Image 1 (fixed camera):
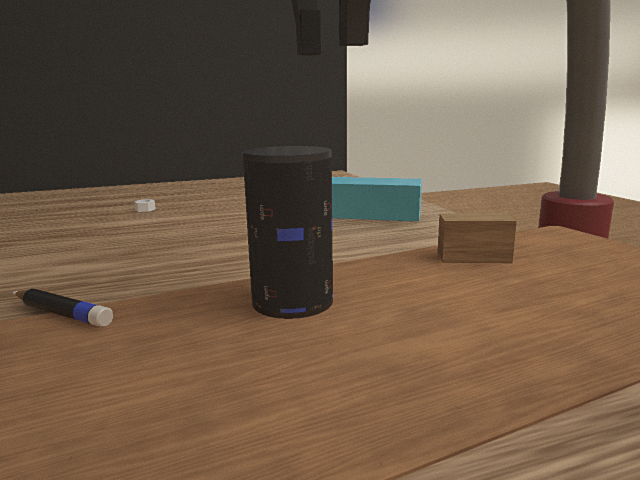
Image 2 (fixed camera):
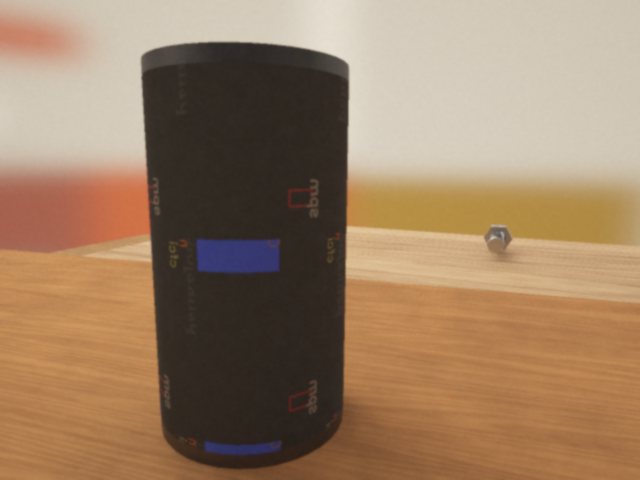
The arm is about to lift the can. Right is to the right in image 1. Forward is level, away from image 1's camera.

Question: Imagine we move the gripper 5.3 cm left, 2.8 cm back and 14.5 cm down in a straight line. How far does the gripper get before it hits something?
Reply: About 7.9 cm
